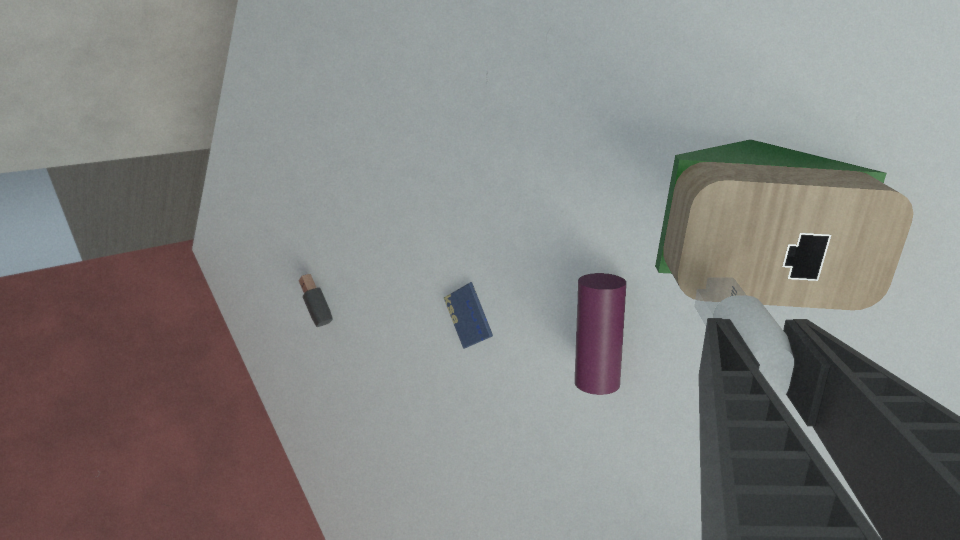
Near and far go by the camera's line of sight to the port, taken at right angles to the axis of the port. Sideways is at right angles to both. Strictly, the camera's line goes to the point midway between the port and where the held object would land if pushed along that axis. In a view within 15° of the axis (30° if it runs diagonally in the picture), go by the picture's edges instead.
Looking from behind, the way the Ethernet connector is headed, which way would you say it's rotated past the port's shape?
Counterclockwise.
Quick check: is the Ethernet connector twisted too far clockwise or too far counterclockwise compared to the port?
counterclockwise
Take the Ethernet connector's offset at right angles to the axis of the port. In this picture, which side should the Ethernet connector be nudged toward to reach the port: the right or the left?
It should be nudged toward the right.
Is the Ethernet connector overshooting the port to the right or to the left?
left
